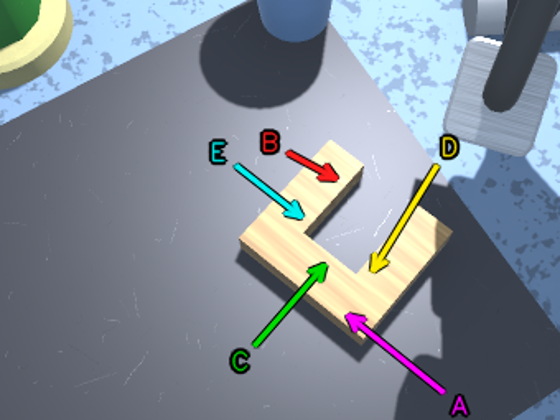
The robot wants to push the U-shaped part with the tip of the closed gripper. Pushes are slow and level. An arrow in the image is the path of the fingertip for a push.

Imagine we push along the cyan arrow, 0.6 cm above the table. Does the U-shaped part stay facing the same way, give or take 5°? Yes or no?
Yes
